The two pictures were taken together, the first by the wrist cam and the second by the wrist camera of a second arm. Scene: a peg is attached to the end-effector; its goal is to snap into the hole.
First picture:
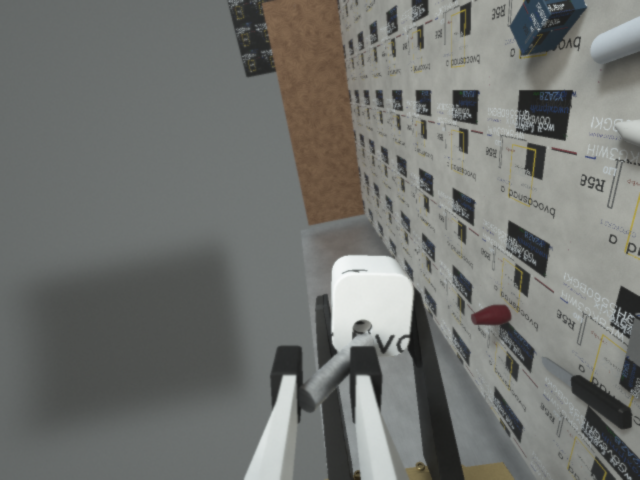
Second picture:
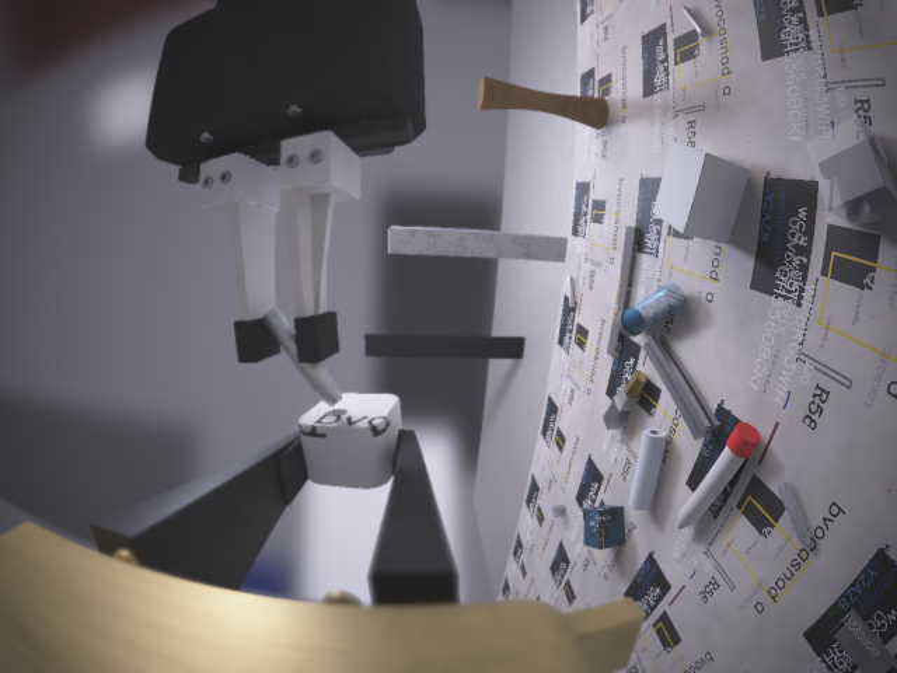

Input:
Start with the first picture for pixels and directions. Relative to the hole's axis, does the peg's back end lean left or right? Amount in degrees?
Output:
left, 34°
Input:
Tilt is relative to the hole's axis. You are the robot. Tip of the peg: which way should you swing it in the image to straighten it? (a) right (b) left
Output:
b
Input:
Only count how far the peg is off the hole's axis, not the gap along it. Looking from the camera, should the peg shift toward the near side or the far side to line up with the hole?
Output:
Near side
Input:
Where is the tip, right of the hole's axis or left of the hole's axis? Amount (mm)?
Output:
right, 1.0 mm
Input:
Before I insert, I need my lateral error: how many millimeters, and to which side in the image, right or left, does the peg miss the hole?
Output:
1.0 mm, right
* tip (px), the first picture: [367, 339]
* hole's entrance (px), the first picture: [362, 328]
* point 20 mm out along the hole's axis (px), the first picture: [369, 358]
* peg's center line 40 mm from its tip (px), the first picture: [305, 400]
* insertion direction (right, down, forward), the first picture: [0.02, -0.25, 0.97]
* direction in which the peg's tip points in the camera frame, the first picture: [0.58, -0.22, 0.78]
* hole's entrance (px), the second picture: [336, 412]
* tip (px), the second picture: [337, 402]
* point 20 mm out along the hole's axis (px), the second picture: [330, 358]
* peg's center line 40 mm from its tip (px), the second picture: [270, 313]
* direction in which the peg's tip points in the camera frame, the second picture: [0.61, 0.79, 0.08]
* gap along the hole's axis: 4.6 mm
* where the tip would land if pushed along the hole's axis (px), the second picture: [338, 414]
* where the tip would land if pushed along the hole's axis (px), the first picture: [366, 333]
